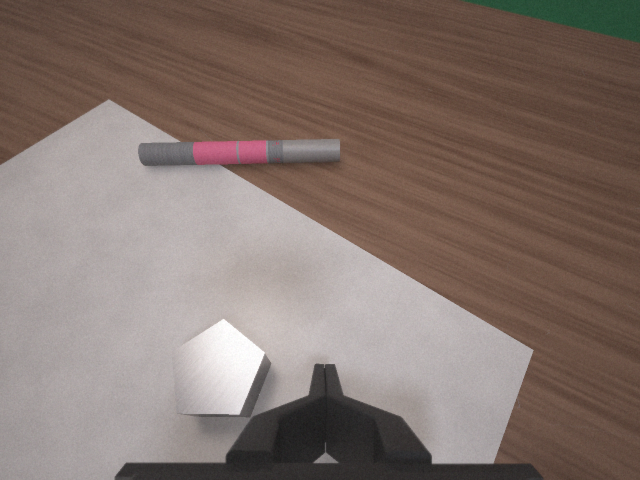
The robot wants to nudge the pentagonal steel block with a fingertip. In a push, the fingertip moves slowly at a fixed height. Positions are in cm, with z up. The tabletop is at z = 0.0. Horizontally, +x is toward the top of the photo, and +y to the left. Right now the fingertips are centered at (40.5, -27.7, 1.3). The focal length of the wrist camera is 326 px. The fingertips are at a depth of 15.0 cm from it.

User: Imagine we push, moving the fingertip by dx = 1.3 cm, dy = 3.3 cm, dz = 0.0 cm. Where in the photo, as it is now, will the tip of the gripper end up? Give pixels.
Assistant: (256, 358)

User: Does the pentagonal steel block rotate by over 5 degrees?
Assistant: Yes.
